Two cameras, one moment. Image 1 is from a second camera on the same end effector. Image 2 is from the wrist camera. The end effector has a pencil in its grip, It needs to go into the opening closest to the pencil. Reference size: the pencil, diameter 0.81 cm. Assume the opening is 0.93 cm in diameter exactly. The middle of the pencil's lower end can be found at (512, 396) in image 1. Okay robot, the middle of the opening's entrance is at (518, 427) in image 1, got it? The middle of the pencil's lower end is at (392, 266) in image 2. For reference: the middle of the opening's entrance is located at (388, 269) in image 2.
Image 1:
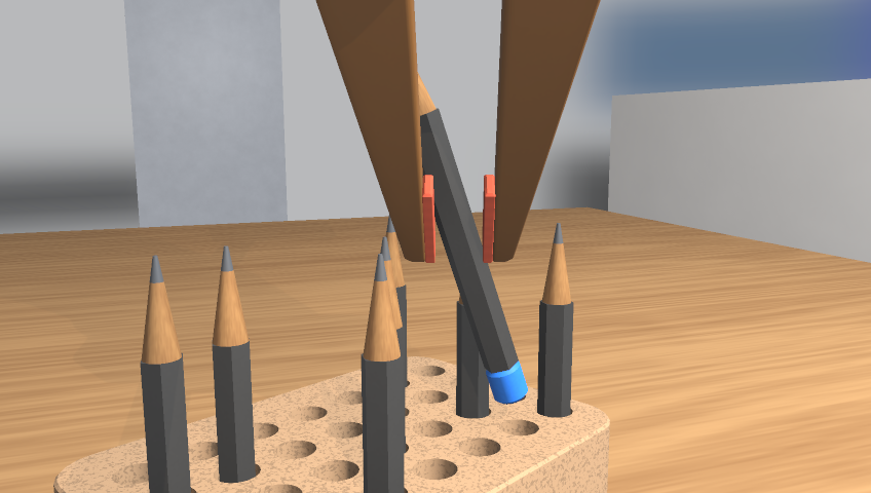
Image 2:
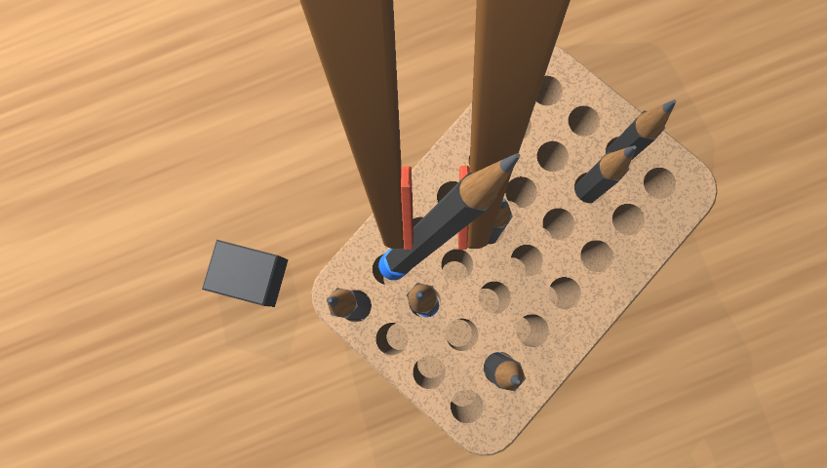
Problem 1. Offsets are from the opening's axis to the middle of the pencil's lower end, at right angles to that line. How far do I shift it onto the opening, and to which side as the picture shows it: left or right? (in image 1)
1.7 mm to the right

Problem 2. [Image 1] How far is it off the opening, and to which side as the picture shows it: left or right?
1.7 mm to the left

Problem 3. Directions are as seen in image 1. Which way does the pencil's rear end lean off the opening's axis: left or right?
left

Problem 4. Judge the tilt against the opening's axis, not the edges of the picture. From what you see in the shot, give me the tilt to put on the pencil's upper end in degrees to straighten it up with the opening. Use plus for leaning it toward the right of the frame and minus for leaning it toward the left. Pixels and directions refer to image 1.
16.8°

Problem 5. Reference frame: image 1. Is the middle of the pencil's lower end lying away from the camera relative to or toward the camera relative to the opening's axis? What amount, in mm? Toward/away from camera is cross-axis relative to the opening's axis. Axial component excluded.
toward, 0.2 mm

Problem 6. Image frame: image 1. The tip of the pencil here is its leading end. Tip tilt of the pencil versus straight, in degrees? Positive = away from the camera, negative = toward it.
+9.3°

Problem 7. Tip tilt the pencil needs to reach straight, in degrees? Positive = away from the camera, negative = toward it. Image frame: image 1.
-9.3°
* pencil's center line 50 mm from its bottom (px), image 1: (446, 195)
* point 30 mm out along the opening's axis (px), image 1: (521, 301)
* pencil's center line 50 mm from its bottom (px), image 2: (447, 217)
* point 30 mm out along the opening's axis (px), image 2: (379, 259)
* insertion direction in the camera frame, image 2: [0.04, 0.13, 0.99]
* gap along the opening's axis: 7.5 mm
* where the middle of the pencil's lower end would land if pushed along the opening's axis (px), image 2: (394, 268)
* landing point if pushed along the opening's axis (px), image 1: (511, 427)
